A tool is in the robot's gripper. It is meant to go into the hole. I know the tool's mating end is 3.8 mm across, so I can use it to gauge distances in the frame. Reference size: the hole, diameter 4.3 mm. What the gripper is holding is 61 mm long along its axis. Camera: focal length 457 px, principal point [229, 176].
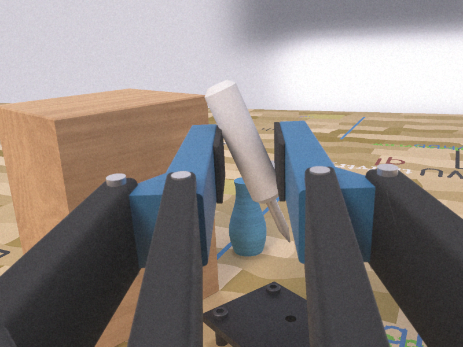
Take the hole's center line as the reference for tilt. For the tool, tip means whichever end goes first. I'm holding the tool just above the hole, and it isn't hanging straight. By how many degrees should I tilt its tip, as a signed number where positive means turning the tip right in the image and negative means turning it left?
-22.0°
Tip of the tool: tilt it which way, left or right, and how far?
22.0° to the left
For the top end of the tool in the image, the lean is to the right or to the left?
left
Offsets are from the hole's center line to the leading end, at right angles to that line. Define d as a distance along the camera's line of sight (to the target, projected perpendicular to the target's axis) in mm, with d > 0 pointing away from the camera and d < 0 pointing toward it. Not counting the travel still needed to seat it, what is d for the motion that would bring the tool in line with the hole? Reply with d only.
2.0
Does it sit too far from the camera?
No.
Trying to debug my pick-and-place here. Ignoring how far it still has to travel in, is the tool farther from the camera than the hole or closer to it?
Closer
